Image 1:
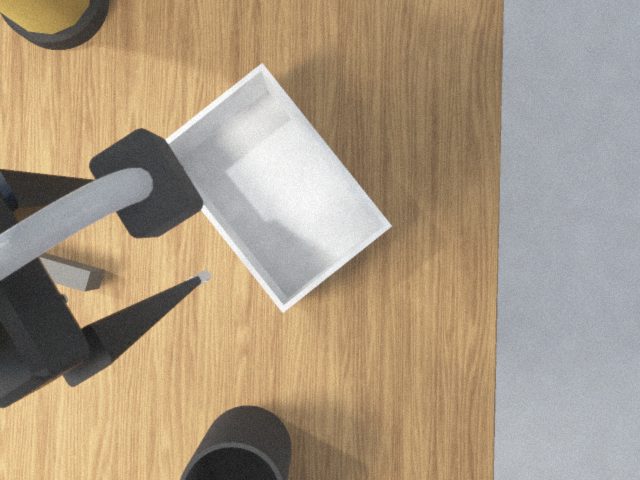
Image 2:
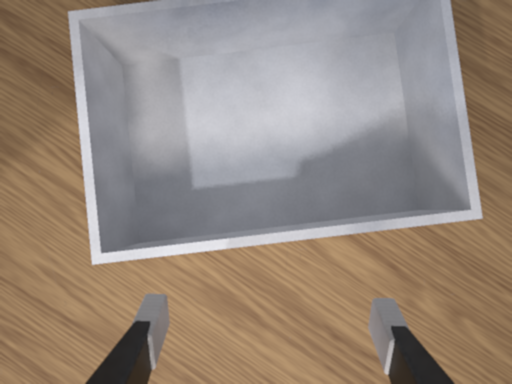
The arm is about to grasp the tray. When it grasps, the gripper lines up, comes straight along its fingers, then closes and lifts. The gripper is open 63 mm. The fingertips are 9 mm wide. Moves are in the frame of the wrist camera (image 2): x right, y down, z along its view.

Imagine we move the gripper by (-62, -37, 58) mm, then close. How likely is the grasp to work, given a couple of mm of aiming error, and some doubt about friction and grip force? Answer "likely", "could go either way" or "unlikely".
likely
